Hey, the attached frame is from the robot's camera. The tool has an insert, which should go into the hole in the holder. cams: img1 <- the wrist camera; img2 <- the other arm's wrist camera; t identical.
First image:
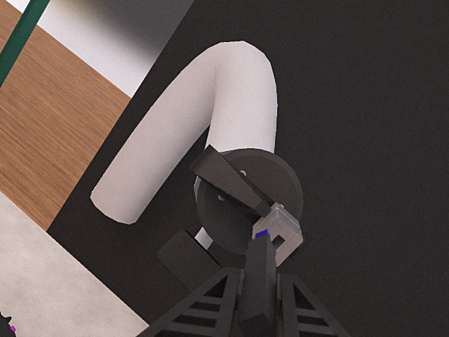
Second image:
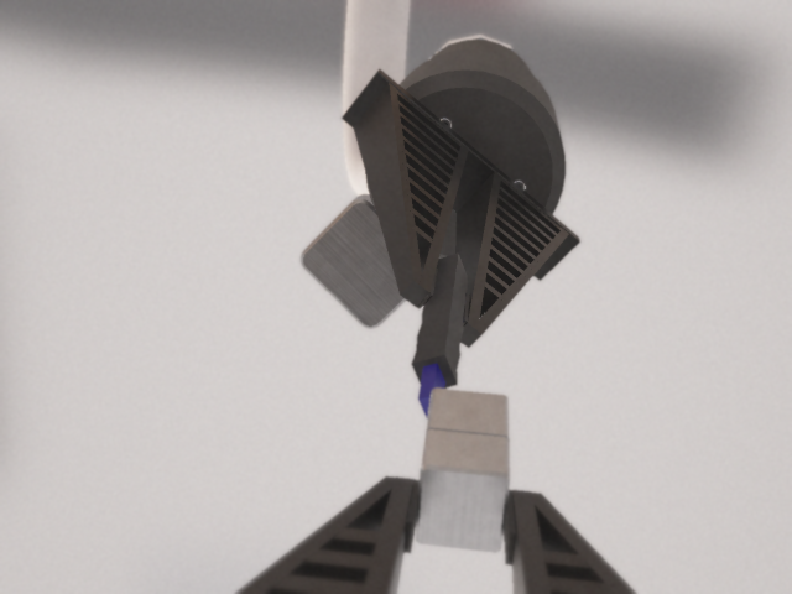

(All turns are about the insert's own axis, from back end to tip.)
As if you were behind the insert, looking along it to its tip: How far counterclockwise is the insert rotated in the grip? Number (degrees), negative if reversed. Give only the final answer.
+30
